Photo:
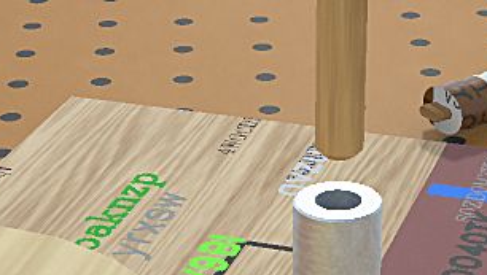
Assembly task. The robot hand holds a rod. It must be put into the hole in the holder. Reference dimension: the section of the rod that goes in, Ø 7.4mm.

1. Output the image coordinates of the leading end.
[339, 153]
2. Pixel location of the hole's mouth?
[338, 200]
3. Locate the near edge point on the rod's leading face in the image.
[339, 160]
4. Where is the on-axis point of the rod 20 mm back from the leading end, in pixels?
[341, 28]
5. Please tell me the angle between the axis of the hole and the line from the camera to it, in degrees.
63.6°
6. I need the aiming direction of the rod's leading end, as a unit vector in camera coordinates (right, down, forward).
[0.03, 0.84, 0.54]
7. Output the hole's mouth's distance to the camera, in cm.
25.3 cm
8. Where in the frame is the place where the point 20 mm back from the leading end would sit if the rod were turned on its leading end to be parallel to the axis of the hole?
[342, 28]
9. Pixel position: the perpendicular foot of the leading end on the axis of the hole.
[339, 134]
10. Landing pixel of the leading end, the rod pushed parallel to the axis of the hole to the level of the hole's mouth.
[337, 220]
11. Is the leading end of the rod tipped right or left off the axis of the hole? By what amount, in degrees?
Right, 0.2°
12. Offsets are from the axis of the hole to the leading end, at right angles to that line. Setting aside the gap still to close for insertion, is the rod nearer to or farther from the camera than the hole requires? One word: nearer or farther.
nearer
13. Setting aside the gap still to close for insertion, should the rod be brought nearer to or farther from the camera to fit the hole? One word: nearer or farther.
farther
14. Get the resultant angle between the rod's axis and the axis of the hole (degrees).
0.2°
